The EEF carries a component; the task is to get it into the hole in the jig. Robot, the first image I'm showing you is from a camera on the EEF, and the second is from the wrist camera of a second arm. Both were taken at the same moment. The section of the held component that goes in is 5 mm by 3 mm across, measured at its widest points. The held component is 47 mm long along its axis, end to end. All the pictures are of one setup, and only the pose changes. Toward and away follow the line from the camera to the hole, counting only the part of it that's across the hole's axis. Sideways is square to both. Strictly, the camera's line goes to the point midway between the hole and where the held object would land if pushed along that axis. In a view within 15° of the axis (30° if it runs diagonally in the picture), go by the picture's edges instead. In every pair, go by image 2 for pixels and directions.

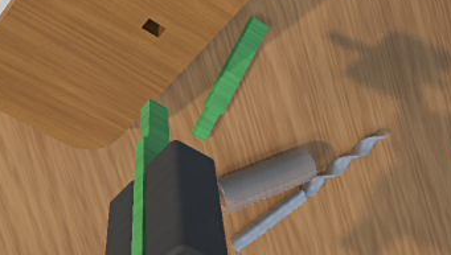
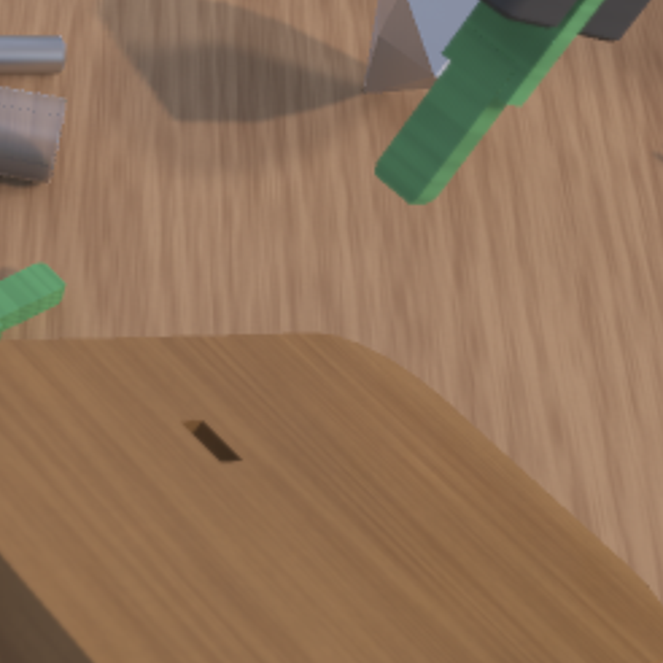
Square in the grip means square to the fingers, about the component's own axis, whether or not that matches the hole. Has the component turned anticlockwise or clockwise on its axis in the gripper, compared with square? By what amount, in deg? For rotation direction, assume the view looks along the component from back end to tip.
0°
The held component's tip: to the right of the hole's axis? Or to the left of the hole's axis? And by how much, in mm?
0 mm
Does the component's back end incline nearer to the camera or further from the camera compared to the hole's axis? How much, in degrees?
0°
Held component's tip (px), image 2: (398, 190)
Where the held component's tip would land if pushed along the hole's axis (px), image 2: (211, 441)

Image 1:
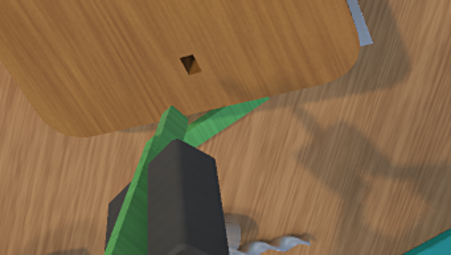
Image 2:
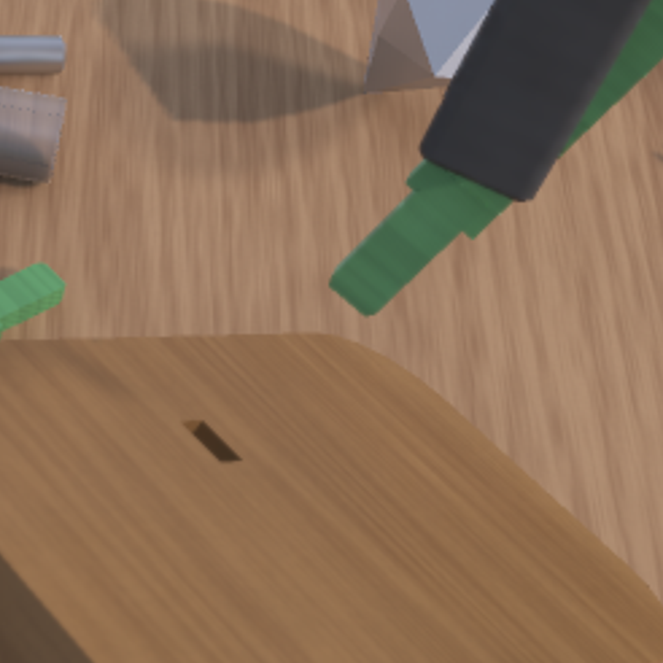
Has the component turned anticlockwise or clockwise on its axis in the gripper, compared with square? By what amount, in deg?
Clockwise, 1°
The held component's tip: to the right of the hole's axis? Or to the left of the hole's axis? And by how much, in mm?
Right, 2 mm
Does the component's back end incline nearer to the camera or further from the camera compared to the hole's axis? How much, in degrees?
Nearer, 4°
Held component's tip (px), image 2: (349, 296)
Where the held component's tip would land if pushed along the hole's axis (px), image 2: (227, 456)

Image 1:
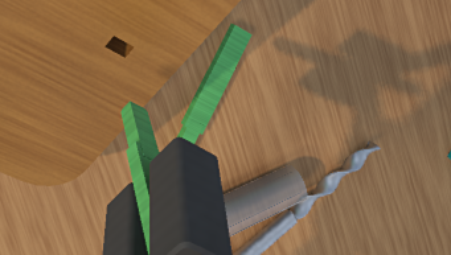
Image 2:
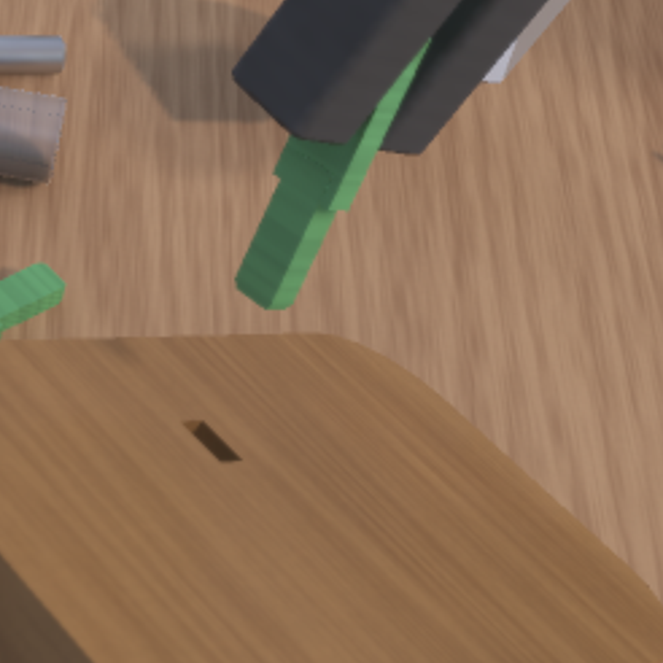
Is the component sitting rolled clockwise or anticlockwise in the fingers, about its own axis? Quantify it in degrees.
Clockwise, 7°
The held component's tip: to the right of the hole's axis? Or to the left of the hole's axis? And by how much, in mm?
Left, 4 mm
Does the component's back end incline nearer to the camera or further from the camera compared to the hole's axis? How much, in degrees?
0°
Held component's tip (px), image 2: (259, 299)
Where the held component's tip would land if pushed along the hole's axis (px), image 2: (191, 393)

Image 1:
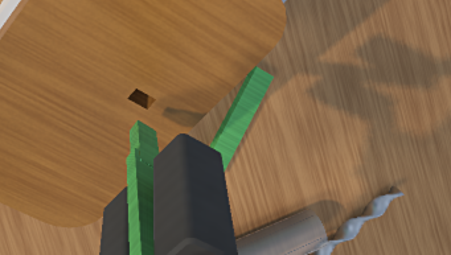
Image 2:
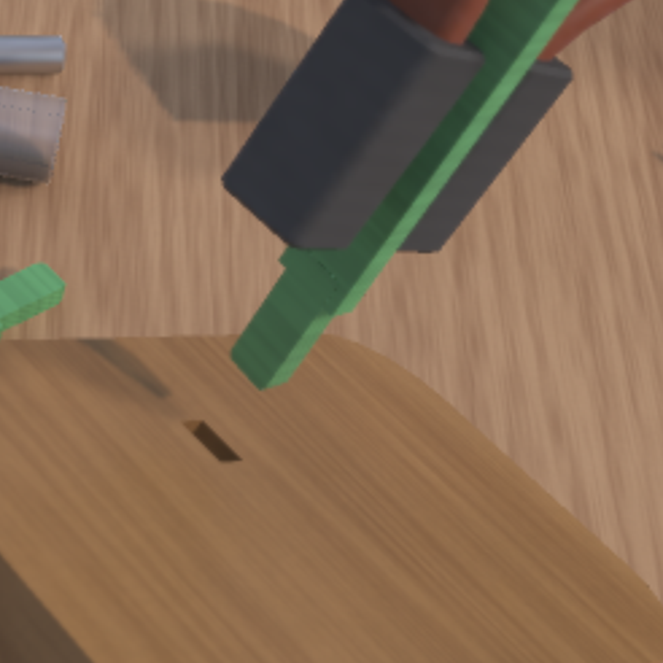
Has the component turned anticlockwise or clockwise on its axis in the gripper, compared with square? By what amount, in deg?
Anticlockwise, 1°
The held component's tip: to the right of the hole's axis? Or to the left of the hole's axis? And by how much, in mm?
Left, 1 mm
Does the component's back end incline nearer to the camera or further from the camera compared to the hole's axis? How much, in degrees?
Nearer, 14°
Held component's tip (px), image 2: (254, 372)
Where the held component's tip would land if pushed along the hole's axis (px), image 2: (210, 431)
